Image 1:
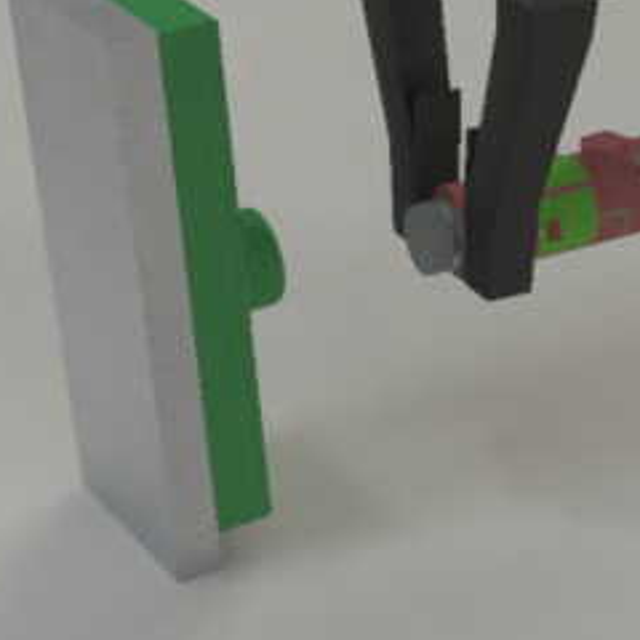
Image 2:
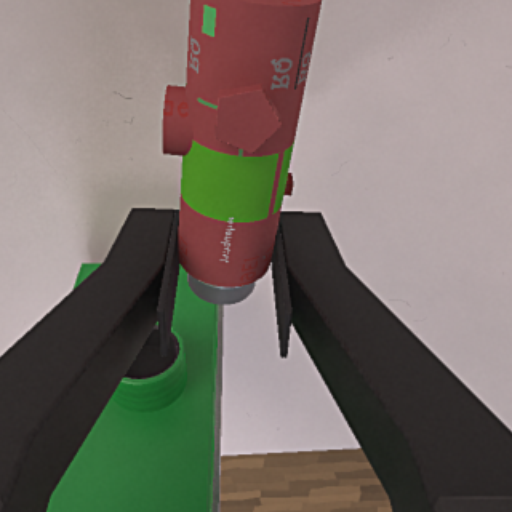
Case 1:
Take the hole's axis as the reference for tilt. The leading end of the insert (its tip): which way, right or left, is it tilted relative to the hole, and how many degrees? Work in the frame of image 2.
Left, 6.0°

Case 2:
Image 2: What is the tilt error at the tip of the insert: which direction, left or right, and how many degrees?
Left, 6.0°

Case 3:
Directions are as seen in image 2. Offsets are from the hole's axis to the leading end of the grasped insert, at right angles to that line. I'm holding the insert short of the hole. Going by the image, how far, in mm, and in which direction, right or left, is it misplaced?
20.0 mm, right

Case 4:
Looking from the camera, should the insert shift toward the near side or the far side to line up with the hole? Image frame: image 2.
Far side
